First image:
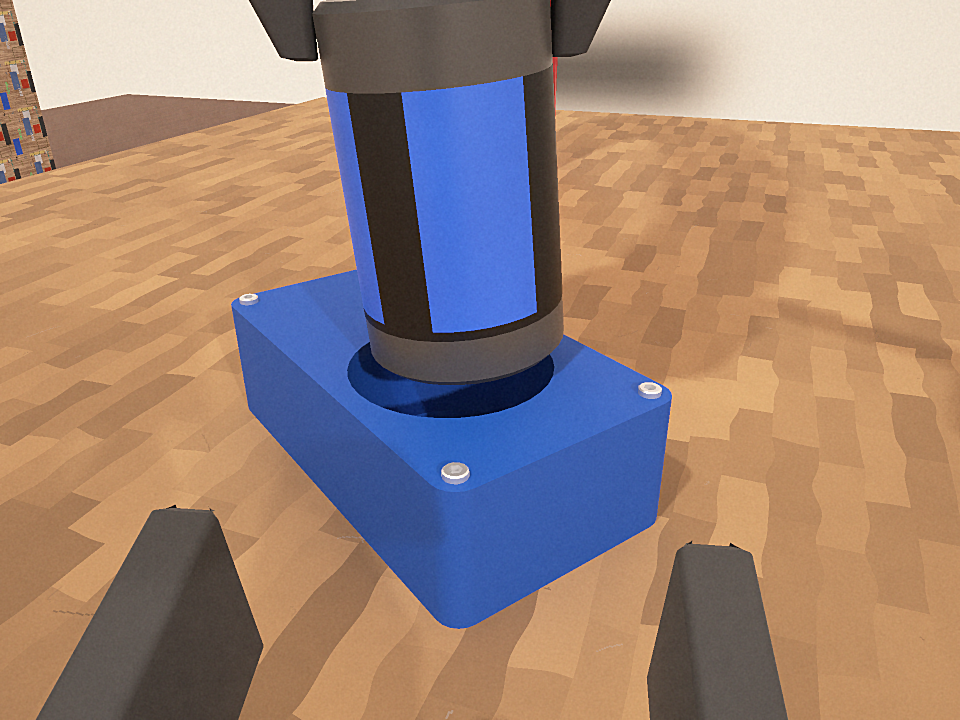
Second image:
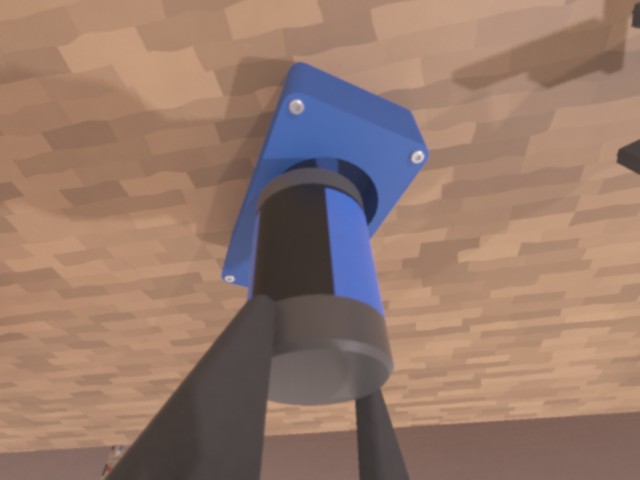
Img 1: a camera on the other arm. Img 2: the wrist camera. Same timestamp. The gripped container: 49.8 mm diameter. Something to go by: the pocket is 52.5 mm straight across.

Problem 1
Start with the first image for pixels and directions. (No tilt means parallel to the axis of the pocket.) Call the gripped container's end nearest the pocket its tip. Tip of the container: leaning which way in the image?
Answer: Right

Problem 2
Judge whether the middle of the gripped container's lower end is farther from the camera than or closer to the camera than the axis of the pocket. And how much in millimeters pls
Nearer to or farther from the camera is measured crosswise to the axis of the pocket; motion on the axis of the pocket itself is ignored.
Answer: Farther, 5 mm

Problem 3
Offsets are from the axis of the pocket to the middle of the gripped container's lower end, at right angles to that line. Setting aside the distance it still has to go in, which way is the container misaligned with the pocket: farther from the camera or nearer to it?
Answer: Farther
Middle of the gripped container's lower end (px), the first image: x=467, y=341
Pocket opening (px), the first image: x=451, y=364
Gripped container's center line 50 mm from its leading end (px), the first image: x=446, y=146
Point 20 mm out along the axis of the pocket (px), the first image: x=449, y=291
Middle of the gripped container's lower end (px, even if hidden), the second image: x=309, y=208
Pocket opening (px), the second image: x=324, y=205
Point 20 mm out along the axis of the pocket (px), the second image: x=324, y=232
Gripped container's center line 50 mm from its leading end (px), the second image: x=313, y=297
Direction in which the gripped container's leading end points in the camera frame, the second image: [-0.05, -0.73, 0.68]
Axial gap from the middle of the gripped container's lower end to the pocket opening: 4 mm
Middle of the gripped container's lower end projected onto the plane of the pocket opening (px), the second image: x=310, y=203
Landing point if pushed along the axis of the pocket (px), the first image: x=467, y=354
